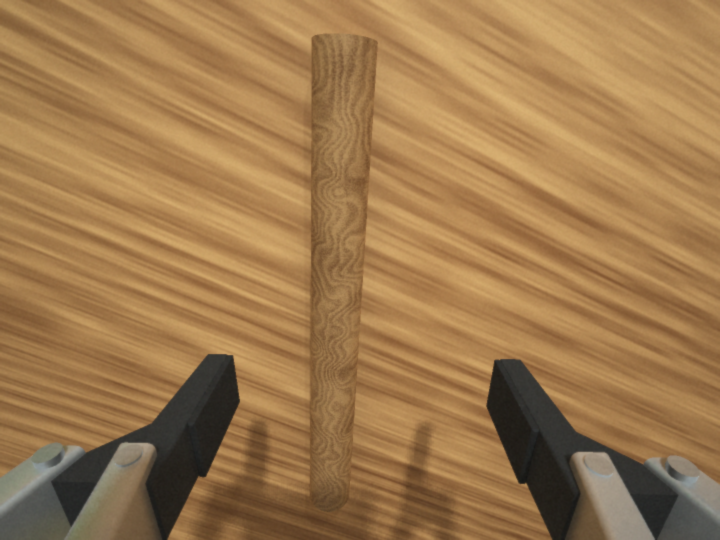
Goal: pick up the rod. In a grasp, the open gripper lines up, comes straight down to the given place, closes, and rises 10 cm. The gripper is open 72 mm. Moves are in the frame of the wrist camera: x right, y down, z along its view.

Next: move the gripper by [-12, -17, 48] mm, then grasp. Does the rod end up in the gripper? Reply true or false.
true

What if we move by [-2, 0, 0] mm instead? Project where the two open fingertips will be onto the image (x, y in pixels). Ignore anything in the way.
[229, 378] and [482, 383]

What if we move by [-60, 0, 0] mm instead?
[28, 378] and [278, 383]
